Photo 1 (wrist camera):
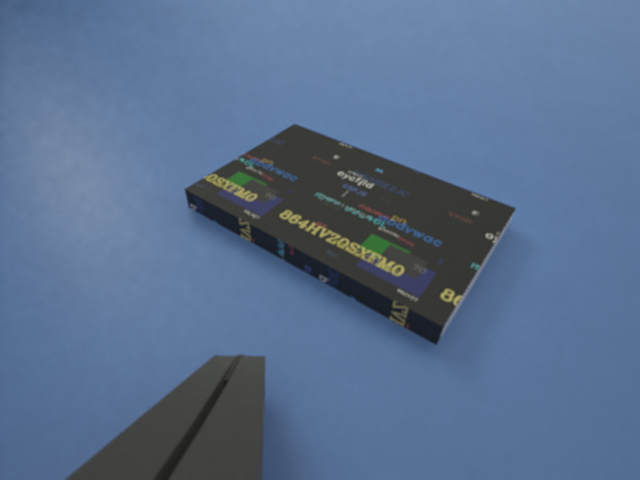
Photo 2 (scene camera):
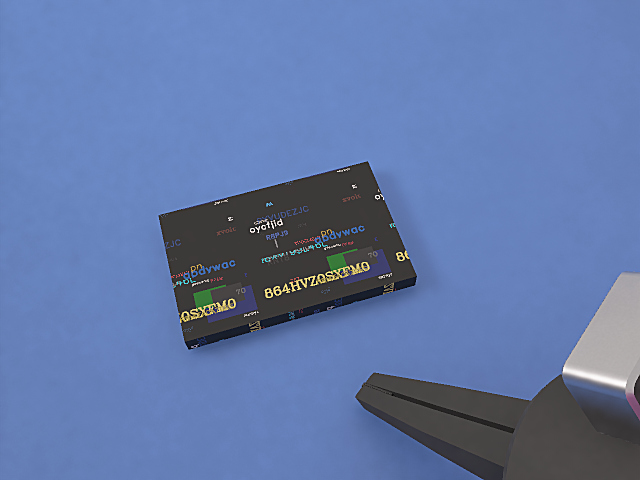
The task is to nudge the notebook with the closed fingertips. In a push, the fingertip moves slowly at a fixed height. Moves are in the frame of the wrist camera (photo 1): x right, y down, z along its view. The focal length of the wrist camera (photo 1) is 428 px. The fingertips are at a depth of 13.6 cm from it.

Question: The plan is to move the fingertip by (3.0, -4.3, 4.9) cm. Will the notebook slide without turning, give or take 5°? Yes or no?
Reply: Yes

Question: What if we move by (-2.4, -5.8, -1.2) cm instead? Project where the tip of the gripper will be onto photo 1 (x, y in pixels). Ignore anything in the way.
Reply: (151, 182)
